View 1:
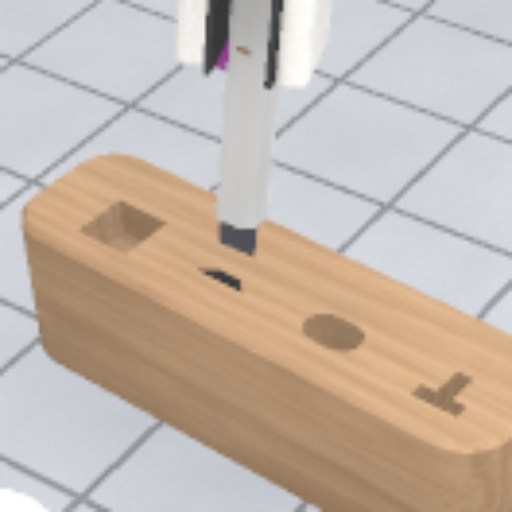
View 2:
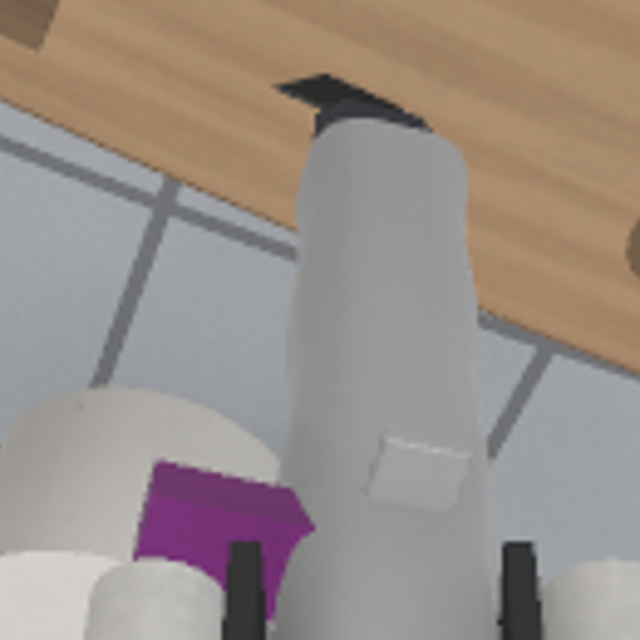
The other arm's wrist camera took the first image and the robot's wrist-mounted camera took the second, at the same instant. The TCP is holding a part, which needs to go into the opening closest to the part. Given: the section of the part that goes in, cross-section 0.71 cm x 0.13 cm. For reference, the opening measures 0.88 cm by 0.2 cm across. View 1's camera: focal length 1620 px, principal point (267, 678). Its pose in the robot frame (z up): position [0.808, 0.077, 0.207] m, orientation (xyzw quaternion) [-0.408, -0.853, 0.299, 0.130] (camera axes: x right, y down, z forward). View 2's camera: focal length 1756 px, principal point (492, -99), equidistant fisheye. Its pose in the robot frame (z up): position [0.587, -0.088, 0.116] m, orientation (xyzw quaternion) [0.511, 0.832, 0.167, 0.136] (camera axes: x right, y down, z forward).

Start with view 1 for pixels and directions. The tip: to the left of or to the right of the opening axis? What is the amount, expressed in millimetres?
2.6 mm right
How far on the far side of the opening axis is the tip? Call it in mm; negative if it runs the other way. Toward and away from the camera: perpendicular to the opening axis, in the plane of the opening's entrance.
+1.6
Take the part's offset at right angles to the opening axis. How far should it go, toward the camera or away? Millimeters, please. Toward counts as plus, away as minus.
+1.6 mm
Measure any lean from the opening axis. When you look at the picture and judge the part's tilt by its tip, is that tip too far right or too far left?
The tip is too far left.
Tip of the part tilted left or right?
Left
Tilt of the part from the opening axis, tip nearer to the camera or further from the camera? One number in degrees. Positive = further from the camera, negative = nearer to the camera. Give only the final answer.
+0.6
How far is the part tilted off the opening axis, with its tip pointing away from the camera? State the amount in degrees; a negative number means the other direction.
+0.6
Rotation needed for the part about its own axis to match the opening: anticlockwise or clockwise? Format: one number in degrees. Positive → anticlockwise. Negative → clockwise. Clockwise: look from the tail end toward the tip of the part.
-8.8
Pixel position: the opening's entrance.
(224, 277)
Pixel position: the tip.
(238, 248)
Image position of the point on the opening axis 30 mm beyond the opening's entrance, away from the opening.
(216, 123)
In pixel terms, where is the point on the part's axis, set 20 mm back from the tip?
(247, 146)
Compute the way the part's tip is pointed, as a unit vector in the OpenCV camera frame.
[-0.09, 0.61, 0.79]
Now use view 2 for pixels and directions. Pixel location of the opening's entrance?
(355, 105)
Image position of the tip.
(381, 117)
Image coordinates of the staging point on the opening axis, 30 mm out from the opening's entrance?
(273, 461)
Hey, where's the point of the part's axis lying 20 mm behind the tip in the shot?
(381, 343)
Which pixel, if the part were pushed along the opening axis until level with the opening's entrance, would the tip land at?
(390, 72)
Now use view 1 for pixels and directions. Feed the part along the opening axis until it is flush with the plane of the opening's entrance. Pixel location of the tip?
(239, 270)
